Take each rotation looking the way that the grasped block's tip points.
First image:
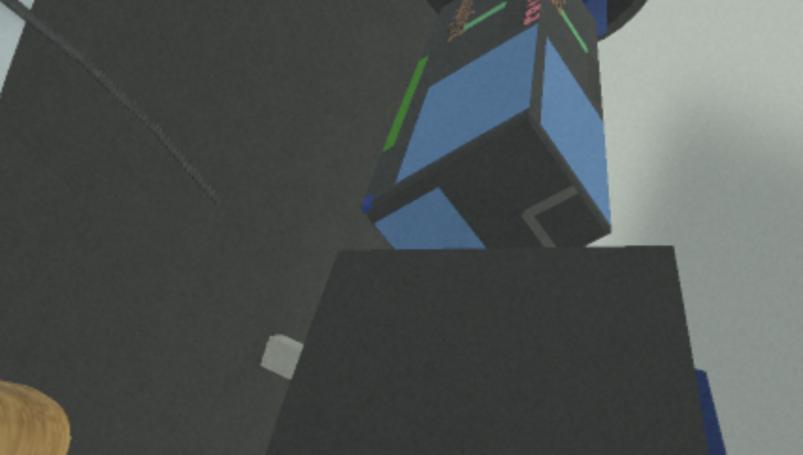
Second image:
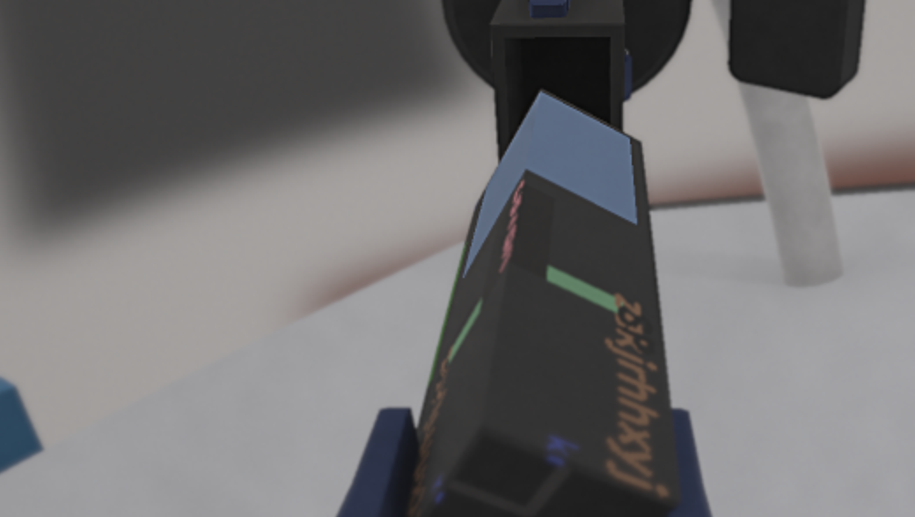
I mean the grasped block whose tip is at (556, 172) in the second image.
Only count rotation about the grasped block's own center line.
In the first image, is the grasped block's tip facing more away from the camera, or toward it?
Toward
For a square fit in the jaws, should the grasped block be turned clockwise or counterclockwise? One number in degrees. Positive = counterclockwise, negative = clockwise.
30
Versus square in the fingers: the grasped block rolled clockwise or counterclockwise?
Clockwise
